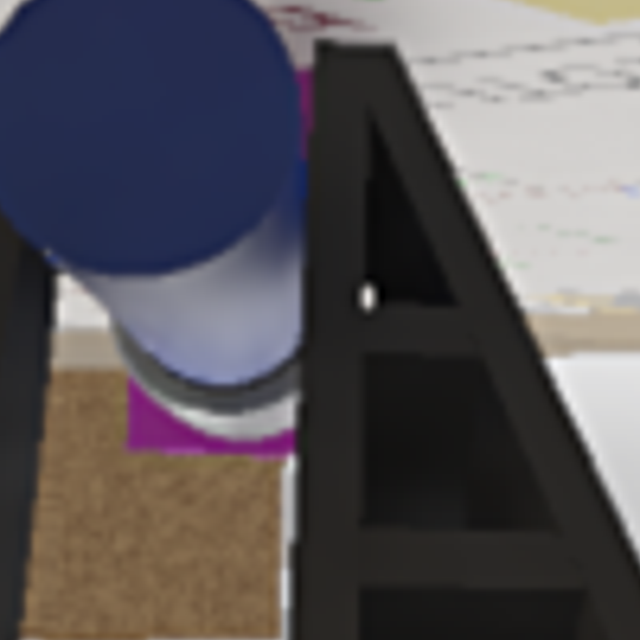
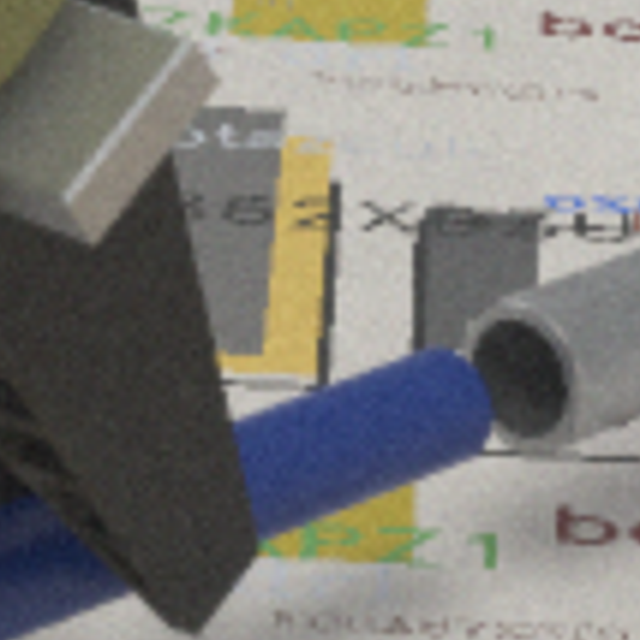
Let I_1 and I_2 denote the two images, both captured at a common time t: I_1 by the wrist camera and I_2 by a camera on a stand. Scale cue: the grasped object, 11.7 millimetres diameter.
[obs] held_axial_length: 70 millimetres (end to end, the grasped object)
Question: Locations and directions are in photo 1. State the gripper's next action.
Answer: It's lined up and straight, so slide it straight in.
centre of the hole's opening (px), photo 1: (225, 302)
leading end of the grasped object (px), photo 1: (221, 290)
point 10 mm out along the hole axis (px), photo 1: (218, 289)
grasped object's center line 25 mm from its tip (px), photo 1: (201, 248)
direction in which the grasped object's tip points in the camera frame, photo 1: [-0.01, 0.18, 0.98]
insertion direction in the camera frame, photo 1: [-0.01, 0.18, 0.98]
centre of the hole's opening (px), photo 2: (519, 378)
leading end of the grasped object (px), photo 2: (447, 404)
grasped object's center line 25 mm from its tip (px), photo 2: (267, 473)
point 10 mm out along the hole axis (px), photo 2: (451, 405)
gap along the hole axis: 10 mm
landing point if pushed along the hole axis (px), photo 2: (518, 377)
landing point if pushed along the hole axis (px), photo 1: (228, 304)

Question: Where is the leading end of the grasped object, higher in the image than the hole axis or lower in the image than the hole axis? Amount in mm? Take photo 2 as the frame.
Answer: 0 mm
